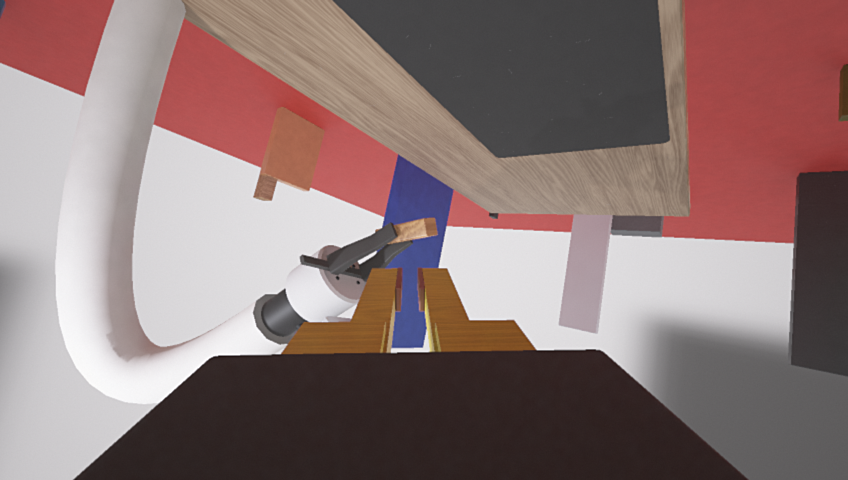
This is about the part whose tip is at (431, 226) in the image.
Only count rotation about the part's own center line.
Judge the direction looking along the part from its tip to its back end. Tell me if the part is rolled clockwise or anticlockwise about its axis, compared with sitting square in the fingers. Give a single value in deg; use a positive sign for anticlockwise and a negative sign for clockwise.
+19

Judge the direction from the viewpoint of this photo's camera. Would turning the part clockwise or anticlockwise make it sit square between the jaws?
clockwise
